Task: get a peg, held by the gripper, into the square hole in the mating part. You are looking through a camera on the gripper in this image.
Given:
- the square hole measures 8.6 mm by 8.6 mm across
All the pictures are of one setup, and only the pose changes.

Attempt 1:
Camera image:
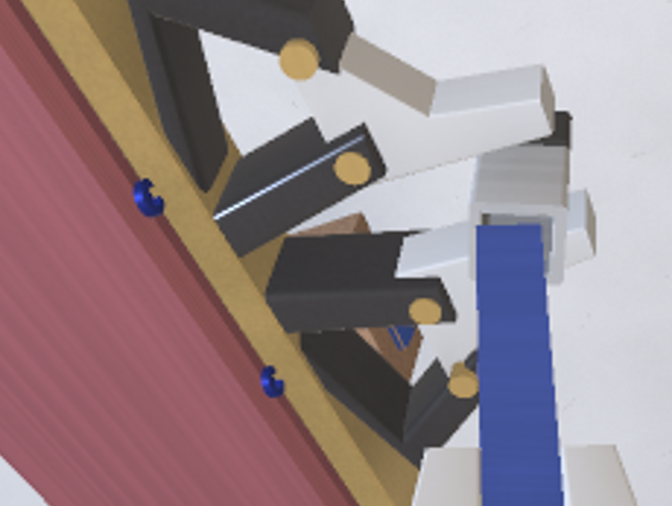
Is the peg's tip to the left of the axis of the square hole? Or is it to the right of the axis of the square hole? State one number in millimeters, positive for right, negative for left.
-1
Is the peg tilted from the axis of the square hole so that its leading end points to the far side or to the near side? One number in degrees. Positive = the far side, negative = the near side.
-5
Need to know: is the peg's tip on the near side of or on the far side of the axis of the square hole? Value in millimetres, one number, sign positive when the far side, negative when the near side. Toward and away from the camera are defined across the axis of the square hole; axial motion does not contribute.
-3
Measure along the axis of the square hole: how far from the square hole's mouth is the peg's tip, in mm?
5 mm

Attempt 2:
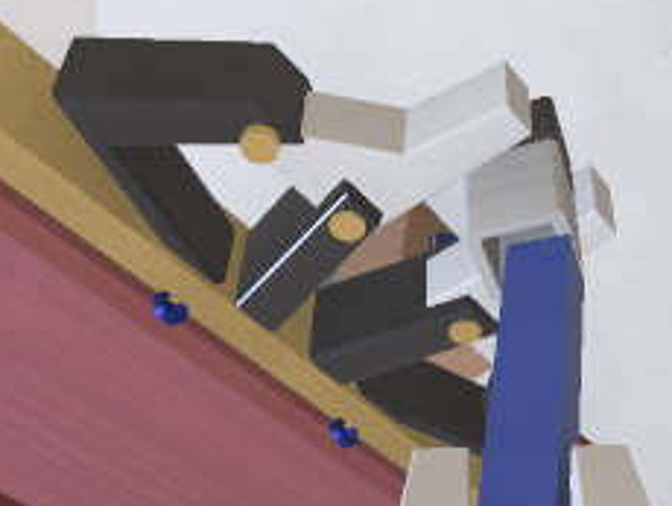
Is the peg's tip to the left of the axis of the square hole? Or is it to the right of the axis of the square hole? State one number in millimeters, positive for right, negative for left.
+2
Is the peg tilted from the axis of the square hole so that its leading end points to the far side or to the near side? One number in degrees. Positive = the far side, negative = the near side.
+5
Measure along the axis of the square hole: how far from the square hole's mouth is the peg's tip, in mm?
1 mm

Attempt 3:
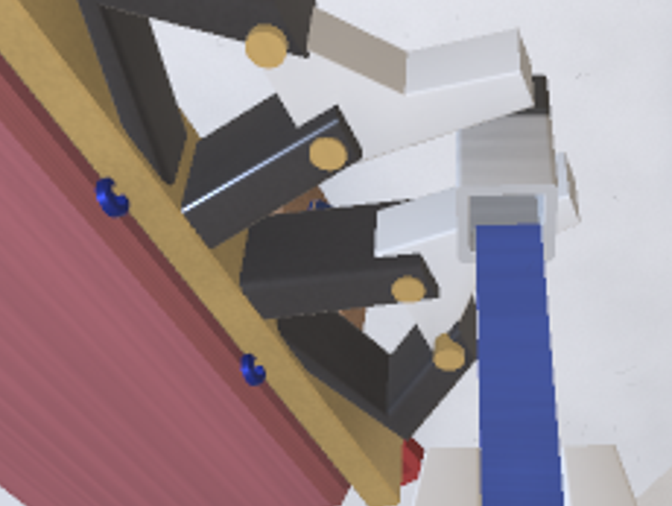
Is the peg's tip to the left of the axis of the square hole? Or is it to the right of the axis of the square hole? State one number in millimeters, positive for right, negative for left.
0
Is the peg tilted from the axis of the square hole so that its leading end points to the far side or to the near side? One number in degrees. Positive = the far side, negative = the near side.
0
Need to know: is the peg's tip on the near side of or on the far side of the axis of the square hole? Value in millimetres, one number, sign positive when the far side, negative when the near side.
0
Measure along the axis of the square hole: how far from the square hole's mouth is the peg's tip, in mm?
4 mm

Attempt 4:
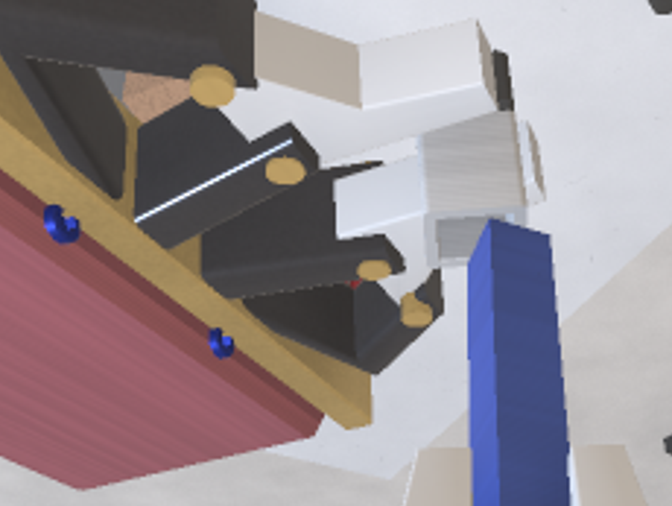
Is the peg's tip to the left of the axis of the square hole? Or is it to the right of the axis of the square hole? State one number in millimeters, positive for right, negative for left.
+4
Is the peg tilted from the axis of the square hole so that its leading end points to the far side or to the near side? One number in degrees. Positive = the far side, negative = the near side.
+16
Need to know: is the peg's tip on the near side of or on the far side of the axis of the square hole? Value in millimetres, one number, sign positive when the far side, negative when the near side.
0
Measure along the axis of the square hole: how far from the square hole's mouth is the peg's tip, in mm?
1 mm
